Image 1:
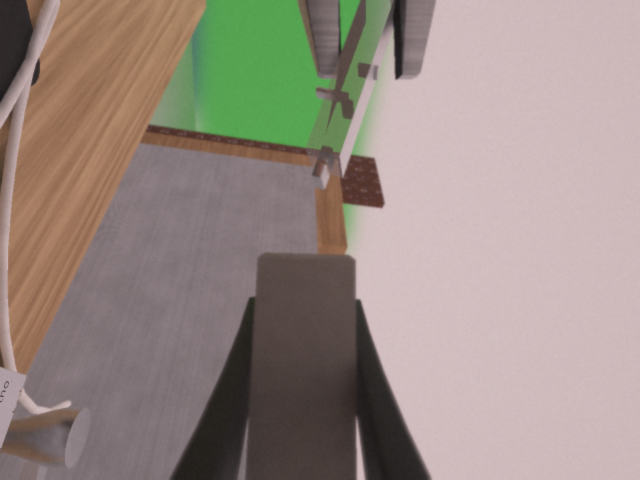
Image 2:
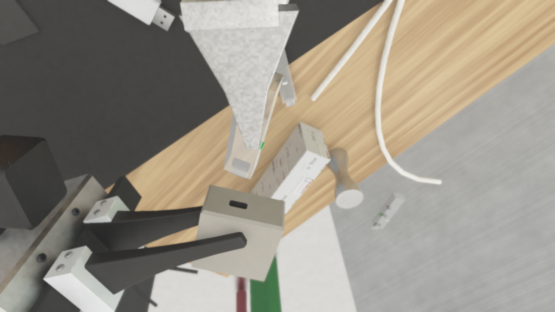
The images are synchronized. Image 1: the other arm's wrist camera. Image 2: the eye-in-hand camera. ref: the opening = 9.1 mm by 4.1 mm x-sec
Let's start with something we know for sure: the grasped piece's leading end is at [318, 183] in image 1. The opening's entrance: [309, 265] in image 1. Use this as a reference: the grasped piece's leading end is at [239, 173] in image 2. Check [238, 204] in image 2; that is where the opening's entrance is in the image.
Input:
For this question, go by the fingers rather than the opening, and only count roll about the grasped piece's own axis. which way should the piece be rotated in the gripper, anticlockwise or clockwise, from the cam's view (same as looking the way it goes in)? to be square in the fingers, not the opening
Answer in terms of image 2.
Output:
anticlockwise

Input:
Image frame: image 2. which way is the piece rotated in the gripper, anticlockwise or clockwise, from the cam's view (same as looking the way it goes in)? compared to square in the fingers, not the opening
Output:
clockwise

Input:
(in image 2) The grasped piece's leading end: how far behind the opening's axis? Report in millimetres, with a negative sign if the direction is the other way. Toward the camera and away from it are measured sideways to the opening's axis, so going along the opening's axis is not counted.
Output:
-2

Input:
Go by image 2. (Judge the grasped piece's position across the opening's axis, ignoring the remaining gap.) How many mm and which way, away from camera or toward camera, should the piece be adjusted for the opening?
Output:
2 mm away from the camera.

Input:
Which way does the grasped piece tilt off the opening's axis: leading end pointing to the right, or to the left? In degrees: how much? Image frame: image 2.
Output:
0 deg

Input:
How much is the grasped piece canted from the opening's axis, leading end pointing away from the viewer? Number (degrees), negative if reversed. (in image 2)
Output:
17

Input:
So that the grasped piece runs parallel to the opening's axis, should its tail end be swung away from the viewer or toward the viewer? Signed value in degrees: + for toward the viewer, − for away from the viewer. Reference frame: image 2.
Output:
-17

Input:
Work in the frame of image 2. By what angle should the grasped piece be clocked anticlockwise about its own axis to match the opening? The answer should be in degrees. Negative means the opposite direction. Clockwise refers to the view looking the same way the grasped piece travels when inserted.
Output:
10

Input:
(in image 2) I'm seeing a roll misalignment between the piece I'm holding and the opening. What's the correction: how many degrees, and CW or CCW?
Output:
10° CCW
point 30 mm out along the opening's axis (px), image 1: [311, 158]
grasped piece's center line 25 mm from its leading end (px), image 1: [346, 103]
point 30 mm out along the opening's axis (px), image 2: [250, 158]
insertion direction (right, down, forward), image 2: [-0.25, 0.78, 0.58]
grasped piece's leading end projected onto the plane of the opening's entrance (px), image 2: [231, 205]
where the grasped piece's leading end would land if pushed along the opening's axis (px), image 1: [316, 263]

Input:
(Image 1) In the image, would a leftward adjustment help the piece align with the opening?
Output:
Yes

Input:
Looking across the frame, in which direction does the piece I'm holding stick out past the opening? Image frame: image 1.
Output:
To the right.

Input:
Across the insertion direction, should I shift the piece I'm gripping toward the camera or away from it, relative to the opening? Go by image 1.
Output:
I should shift it away from the camera.

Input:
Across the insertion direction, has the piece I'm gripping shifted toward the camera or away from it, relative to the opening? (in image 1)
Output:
It has shifted toward the camera.
